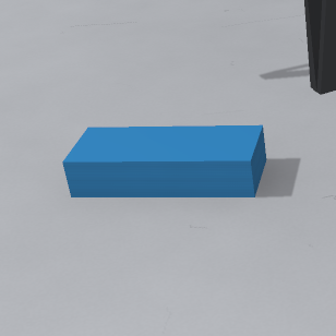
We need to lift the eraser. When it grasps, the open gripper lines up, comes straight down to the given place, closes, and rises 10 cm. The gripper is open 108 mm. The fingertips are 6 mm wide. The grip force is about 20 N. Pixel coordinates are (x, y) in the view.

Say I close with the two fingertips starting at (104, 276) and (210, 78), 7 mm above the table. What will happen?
It's held firmly, and lifts cleanly.
